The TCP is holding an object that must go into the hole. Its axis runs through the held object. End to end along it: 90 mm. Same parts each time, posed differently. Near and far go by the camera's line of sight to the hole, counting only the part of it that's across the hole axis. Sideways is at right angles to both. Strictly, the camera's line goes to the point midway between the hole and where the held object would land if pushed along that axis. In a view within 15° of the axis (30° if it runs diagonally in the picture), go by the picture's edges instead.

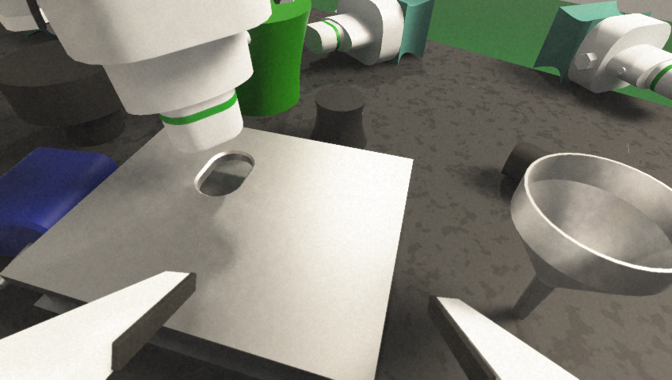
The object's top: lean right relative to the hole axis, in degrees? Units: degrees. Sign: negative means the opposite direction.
-4
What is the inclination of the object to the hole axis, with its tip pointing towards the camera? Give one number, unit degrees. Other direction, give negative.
0

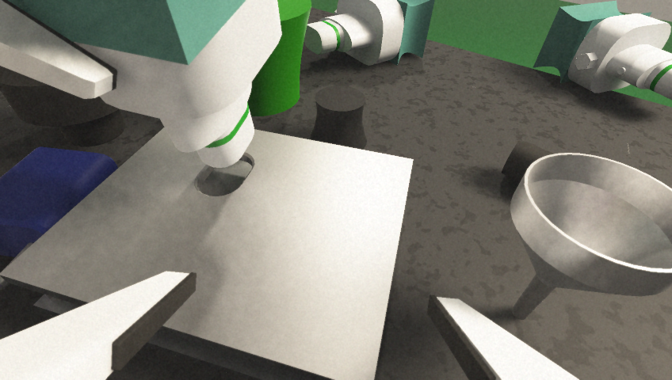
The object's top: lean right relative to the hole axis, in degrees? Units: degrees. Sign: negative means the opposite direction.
-6
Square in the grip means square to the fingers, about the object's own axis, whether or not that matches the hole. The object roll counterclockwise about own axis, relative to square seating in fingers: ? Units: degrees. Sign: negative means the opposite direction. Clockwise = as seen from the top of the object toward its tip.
0
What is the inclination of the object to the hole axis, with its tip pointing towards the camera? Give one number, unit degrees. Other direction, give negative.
-10

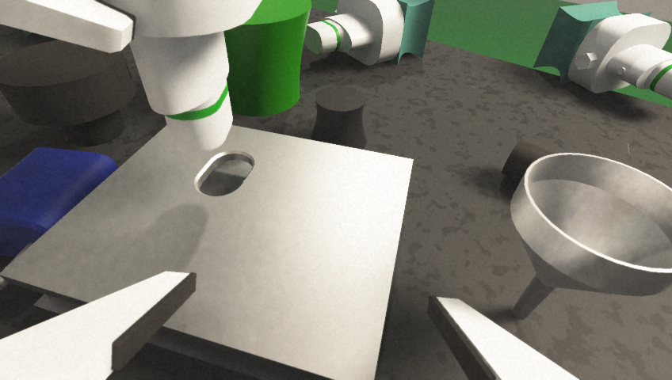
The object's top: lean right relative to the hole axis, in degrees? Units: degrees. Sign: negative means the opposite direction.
1
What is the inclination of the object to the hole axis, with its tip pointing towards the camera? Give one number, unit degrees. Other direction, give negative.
2

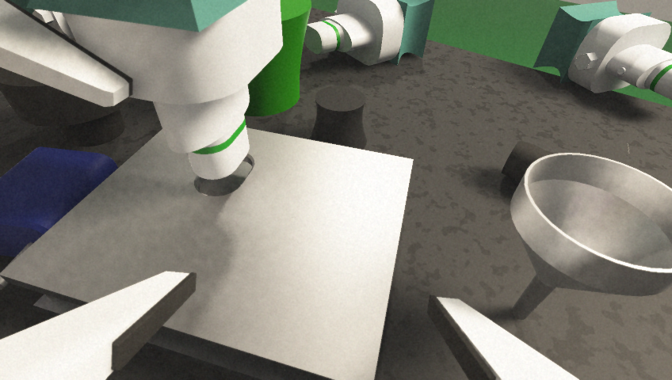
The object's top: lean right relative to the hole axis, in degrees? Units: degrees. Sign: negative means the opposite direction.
0
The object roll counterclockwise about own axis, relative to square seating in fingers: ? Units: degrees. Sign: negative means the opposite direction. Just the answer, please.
4
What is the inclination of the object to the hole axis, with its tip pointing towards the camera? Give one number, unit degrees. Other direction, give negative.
0

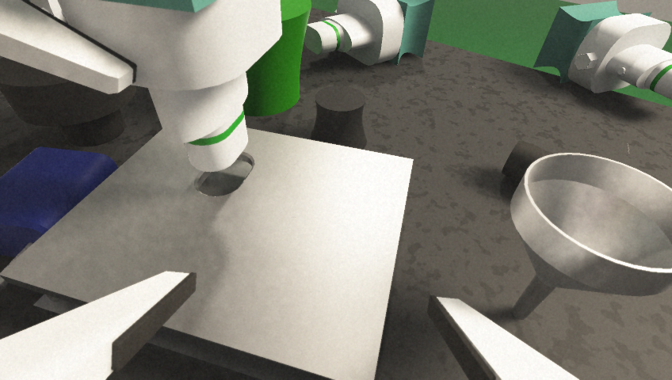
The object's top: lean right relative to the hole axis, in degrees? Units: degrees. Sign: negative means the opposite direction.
0
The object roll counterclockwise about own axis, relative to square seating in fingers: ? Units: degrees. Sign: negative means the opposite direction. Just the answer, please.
0
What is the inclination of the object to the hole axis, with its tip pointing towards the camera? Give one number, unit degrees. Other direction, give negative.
0

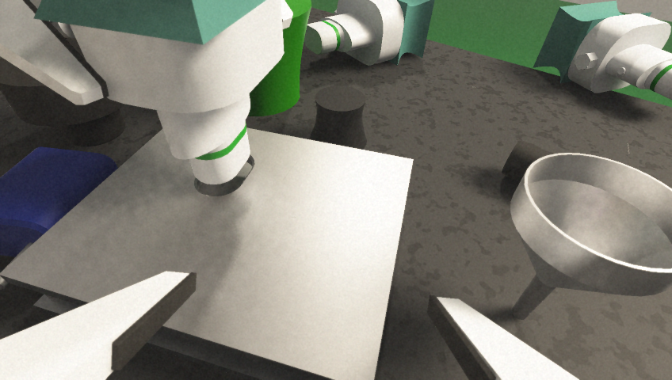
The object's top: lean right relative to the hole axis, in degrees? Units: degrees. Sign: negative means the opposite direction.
0
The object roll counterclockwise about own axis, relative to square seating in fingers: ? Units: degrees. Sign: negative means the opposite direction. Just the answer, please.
23
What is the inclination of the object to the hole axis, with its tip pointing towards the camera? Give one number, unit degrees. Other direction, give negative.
0

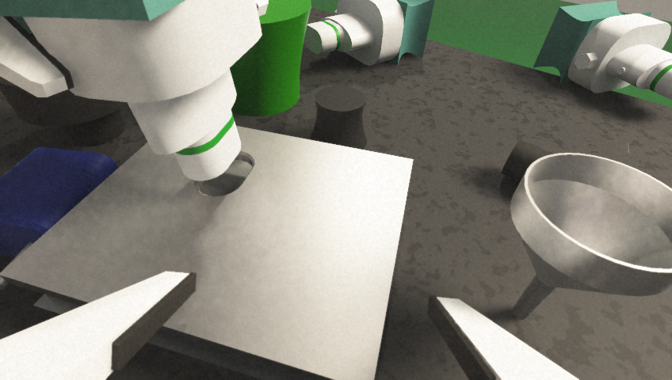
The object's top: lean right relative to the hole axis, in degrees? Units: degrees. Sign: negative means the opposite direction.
-5
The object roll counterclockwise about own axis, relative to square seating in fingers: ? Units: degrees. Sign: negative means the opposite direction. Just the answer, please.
18
